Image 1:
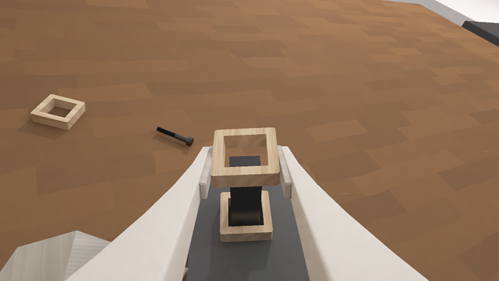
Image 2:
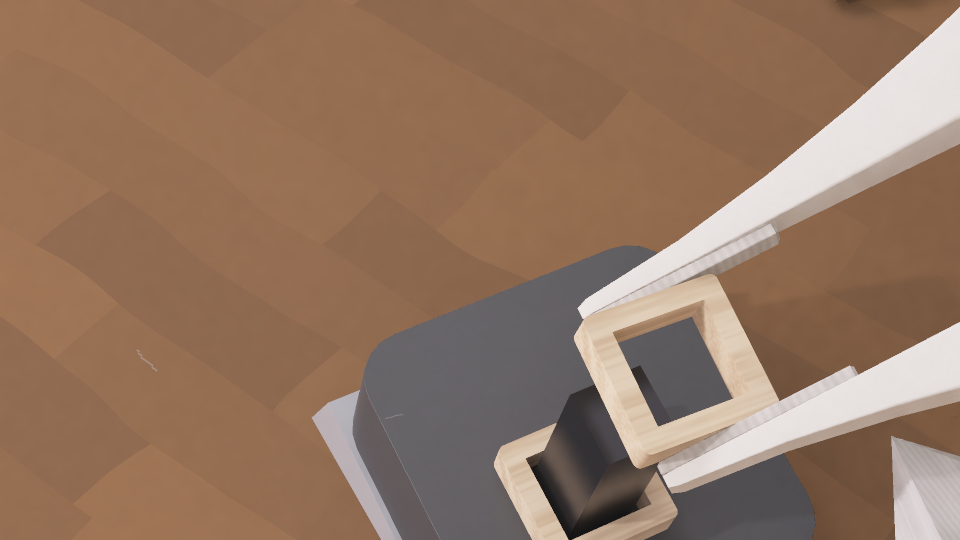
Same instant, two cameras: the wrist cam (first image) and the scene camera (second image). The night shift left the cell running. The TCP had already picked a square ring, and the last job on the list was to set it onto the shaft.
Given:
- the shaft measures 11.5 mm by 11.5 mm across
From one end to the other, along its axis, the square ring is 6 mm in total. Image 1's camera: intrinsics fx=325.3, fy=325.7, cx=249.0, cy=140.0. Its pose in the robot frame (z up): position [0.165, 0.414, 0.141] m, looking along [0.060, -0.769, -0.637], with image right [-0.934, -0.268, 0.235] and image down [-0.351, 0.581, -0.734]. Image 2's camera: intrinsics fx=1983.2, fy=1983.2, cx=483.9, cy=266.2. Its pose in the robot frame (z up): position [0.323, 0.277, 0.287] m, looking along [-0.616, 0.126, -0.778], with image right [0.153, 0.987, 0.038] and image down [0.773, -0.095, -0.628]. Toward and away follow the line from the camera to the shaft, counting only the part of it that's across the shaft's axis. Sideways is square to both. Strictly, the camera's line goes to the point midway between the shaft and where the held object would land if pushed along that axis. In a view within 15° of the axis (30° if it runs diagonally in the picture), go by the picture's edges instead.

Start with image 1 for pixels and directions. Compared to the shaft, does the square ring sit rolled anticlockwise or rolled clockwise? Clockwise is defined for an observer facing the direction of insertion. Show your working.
Across its leading end, its midline runs from (214, 163) to (277, 161)
Matched to the shaft, that would run from (214, 164) to (277, 160)
So it's rolled about 2° clockwise
Answer: clockwise
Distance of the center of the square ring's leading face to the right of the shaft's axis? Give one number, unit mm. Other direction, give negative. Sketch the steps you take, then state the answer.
Leading end at (246, 162), shaft at (245, 167)
Gap along the axis ≈ 7.8 mm
Pushed straight on, it lands at (246, 178)
Its miss has a component of 0.8 px to the right
Scale that way ≈ 2.8 px/mm
Offset = 0.8 / 2.8 = 0.3 mm
Answer: 0.3
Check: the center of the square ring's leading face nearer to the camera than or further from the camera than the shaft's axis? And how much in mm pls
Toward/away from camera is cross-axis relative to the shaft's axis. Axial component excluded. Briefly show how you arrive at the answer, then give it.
Image 1: leading end at (246, 162), shaft at (245, 167)
Image 2: leading end at (669, 378), shaft at (624, 414)
Let g be the gap along the axis, d the offset away from image 1's camera, and s the offset to the right in image 1
s ≈ 0.3 mm
In image 1 it looks 1.5 mm out along the axis: 0.69 g + 0.72 d = 1.5
In image 2 it looks 7.4 mm out along the axis: 0.44 g - 0.71 d + 0.55 s = 7.4
Solving: g = 7.8 mm, d = -5.4 mm
Answer: nearer, 5.4 mm
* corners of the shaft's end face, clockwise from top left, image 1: (229, 156), (259, 155), (262, 178), (229, 179)
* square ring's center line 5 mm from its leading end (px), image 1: (245, 152)
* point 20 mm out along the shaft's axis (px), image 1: (245, 124)
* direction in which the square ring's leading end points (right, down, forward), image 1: [0.05, 0.73, 0.68]
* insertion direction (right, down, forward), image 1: [-0.01, 0.75, 0.66]
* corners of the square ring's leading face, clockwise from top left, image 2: (570, 335), (701, 289), (767, 420), (635, 471)
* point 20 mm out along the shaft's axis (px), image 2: (655, 356)
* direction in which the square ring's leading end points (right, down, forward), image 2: [-0.19, 0.41, 0.89]
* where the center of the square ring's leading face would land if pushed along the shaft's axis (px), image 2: (656, 400)
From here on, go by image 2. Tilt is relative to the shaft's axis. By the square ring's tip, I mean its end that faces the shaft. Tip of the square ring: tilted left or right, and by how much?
Left by 3°
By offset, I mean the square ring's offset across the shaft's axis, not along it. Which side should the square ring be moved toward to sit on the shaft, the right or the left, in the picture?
left
